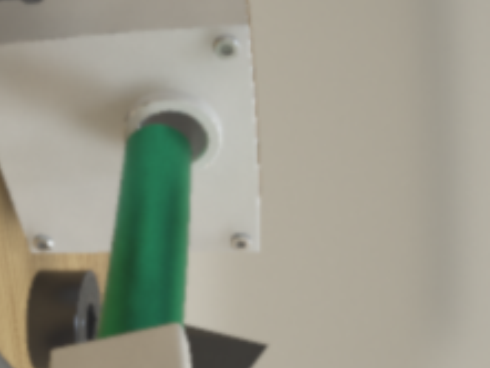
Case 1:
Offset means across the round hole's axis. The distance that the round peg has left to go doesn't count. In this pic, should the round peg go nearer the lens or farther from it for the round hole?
Nearer

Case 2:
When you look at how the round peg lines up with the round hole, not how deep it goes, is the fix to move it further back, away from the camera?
No

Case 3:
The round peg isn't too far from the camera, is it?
Yes, it is.

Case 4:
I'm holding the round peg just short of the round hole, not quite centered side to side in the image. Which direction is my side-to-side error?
Leftward.
